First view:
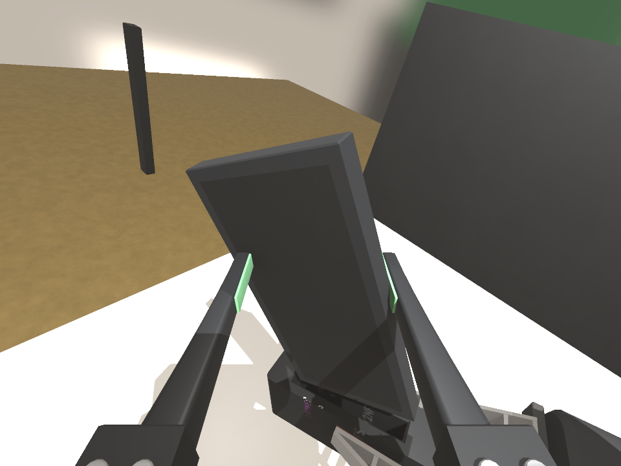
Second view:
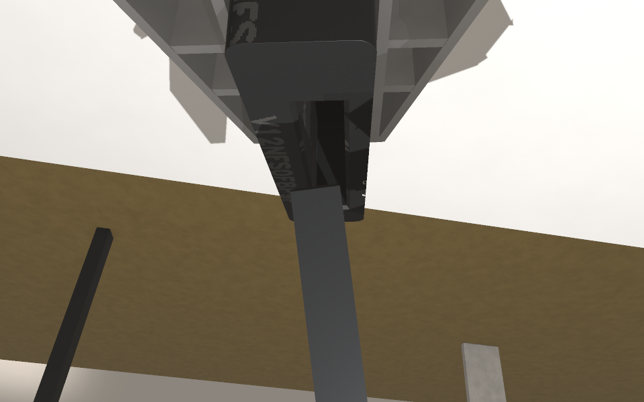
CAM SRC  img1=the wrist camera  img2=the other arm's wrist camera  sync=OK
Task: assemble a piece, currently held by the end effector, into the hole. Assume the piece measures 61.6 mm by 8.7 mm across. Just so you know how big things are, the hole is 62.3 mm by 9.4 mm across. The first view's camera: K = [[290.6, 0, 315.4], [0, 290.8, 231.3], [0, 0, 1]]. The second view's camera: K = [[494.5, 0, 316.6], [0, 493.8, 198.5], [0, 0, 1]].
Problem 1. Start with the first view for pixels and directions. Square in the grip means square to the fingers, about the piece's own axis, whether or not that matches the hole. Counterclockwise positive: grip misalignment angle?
-29°

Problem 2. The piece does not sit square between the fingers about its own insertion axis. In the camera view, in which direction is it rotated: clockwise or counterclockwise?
Clockwise

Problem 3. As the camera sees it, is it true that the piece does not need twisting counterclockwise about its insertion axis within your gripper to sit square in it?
No

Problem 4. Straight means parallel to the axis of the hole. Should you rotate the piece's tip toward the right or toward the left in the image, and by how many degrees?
Toward the left, 17°

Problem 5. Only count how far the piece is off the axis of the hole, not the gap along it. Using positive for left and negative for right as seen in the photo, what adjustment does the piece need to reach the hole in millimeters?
+4 mm
